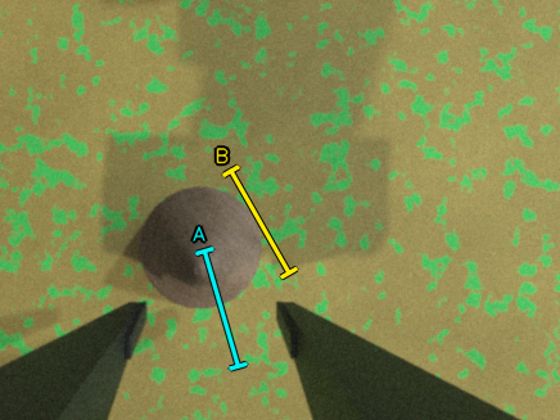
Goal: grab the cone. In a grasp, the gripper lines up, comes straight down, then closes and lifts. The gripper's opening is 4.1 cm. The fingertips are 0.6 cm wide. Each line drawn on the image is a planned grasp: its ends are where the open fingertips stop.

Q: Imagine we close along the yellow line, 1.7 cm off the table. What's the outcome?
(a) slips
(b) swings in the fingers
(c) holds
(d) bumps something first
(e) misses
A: e
